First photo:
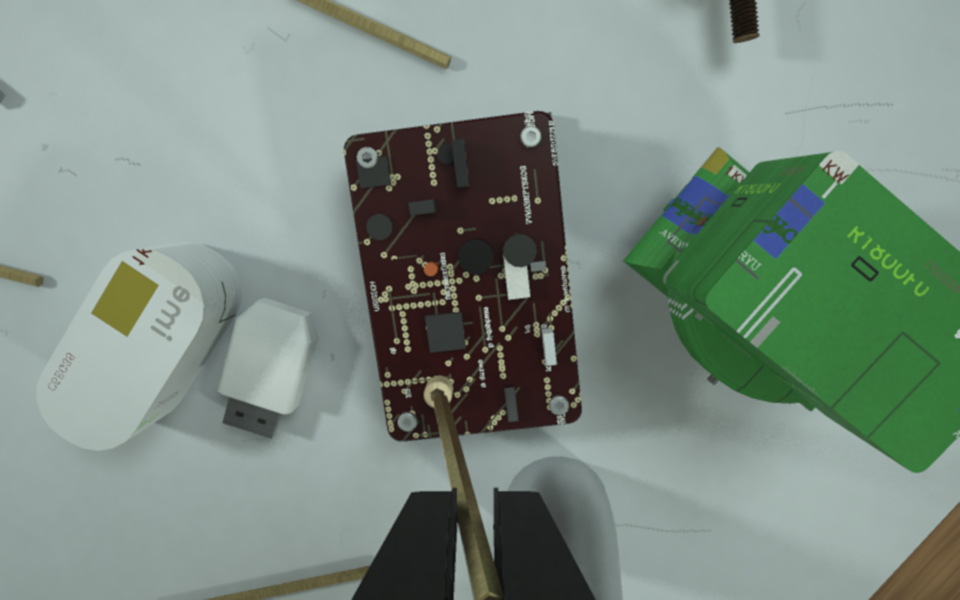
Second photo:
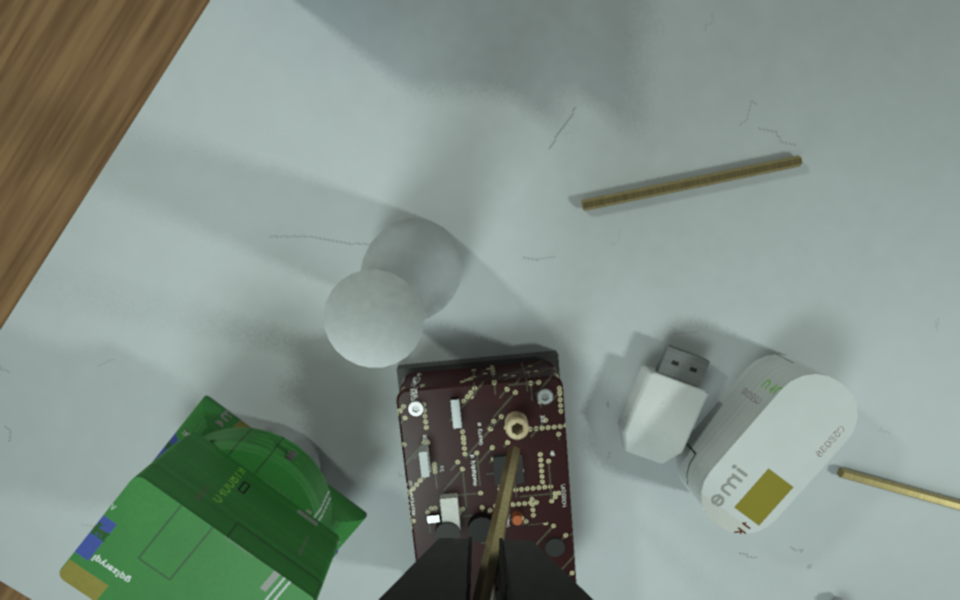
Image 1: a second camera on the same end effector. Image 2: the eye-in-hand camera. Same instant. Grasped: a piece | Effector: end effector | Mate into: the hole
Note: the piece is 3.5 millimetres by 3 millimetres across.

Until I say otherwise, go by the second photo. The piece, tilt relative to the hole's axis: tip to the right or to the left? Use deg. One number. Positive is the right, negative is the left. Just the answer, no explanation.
+9.5
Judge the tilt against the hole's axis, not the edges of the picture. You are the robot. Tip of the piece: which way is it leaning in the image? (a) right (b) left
a
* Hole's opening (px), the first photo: (437, 395)
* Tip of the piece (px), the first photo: (440, 400)
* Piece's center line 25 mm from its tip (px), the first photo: (451, 447)
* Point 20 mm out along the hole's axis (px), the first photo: (428, 429)
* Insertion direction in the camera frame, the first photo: [0.02, -0.17, 0.99]
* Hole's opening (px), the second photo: (517, 429)
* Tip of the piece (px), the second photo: (514, 451)
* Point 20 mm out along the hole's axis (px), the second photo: (524, 461)
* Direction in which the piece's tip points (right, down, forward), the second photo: [0.15, -0.18, 0.97]
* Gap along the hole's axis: 9.6 mm
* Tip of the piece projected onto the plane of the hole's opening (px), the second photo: (511, 436)
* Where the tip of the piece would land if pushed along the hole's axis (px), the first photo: (444, 386)
